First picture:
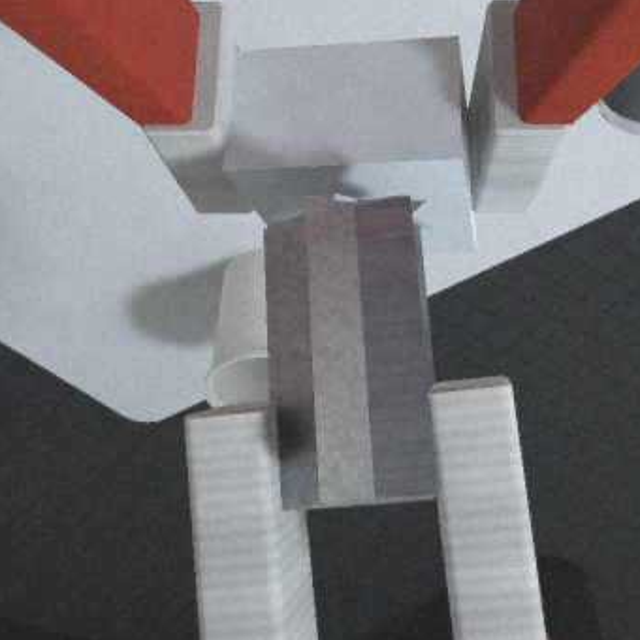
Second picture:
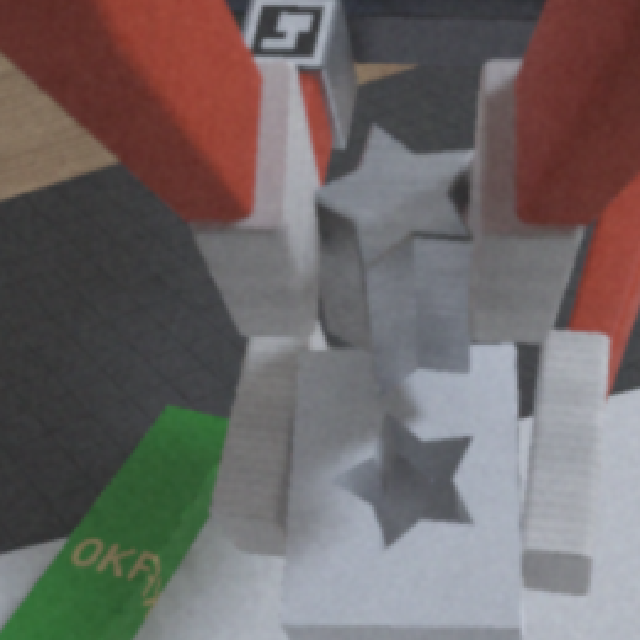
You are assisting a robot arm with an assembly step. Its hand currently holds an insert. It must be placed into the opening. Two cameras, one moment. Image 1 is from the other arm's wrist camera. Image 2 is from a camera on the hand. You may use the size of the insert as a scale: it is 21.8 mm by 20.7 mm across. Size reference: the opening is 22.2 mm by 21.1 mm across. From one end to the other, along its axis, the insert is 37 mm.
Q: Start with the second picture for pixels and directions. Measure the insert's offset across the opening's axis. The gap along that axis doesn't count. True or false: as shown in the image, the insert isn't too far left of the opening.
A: True

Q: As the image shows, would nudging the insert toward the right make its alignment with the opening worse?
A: Yes

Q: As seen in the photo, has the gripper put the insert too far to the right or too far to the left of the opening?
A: It has put it too far to the right.

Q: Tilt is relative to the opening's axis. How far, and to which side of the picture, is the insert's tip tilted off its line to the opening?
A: 4° to the left

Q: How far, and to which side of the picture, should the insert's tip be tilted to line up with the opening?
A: 4° to the right

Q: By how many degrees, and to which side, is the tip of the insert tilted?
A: 4° to the left

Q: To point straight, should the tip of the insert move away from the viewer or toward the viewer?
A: toward

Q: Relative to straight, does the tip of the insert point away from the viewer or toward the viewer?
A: away

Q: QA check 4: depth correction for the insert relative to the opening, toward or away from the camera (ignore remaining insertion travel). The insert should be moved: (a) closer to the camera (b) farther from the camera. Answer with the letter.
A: a

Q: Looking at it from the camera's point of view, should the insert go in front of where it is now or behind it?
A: front
